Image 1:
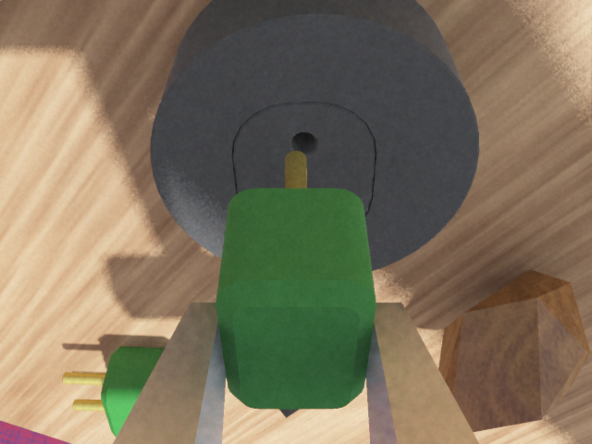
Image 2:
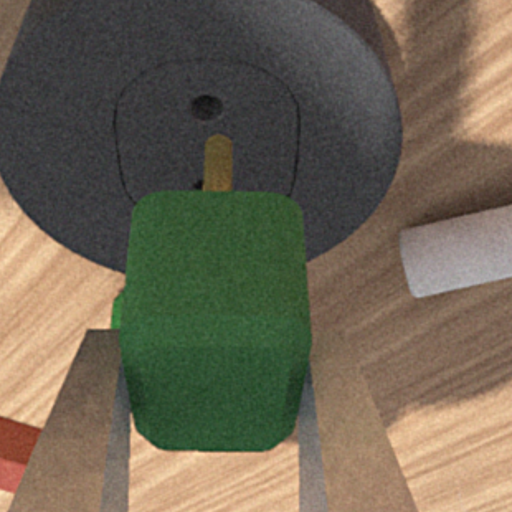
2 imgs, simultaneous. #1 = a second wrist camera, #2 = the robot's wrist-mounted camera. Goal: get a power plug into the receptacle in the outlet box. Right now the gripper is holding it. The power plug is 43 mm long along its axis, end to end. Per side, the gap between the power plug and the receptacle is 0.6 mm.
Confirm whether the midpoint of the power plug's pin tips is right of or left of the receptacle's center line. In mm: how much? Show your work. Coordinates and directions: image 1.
Tip at [296, 193], receptacle at [304, 178]
Gap along the axis ≈ 7.1 mm
Pushed straight in, it lands at [296, 173]
Its miss has a component of 8.4 px left
Scale that way ≈ 4.39 px/mm
Offset = 8.4 / 4.39 = 1.9 mm
Answer: left, 1.9 mm
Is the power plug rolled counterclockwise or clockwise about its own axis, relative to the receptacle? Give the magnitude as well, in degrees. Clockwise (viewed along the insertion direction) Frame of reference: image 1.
clockwise, 1°
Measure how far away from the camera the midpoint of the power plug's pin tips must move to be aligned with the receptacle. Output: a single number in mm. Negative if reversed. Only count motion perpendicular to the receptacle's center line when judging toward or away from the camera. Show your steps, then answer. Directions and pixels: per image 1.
Image 1: tip at [296, 193], receptacle at [304, 178]
Image 2: tip at [217, 185], receptacle at [207, 151]
Let g be the gap along the axis, d the offset away from image 1's camera, and s the offset to the right in image 1
s ≈ -1.9 mm
In image 1 it looks 3.2 mm out along the axis: 0.62 g + 0.79 d + 0.01 s = 3.2
In image 2 it looks 5.7 mm out along the axis: 0.66 g - 0.75 d + 0.03 s = 5.7
Solving: g = 7.1 mm, d = -1.5 mm
Answer: +1.5
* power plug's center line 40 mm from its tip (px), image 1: [295, 346]
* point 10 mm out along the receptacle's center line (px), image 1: [304, 207]
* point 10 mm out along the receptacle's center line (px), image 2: [206, 190]
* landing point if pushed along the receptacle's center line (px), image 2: [218, 157]
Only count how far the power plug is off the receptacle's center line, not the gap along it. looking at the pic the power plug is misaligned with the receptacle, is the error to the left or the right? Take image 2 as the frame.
to the right
